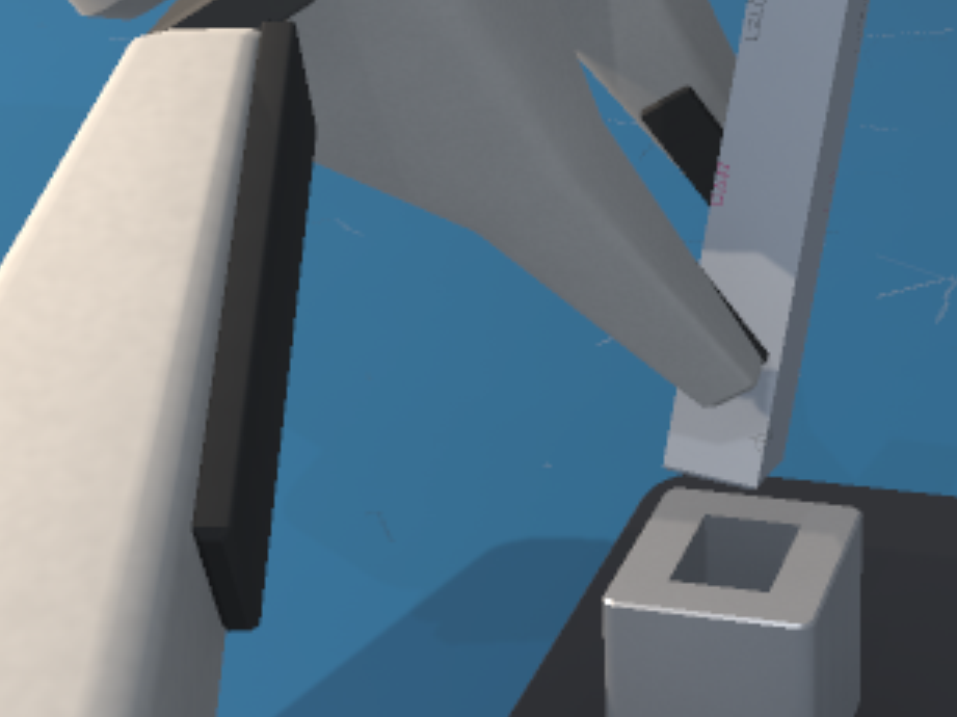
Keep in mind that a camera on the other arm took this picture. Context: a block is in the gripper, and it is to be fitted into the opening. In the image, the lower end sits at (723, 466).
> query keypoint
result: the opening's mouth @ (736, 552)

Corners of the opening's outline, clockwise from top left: (705, 514), (801, 525), (769, 592), (668, 580)
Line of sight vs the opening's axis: 61.4°
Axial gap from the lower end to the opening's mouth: 11.4 mm
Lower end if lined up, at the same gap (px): (735, 468)
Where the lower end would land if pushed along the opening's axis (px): (724, 550)
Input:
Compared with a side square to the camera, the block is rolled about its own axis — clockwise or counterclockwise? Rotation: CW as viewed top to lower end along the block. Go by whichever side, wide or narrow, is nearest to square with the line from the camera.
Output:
Clockwise
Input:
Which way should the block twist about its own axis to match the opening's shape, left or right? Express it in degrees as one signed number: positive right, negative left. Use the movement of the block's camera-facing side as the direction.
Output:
-0.7
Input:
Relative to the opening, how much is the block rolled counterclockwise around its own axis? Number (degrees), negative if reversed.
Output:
0.7
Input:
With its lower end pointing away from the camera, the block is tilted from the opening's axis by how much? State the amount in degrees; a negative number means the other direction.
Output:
-12.2
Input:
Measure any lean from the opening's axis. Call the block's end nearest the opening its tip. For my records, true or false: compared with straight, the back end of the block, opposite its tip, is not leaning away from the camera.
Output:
False
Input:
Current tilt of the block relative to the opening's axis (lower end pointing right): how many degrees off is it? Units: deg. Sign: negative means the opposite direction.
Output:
-10.9
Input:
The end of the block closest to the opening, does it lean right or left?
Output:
It leans left.
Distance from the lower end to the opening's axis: 1.5 mm
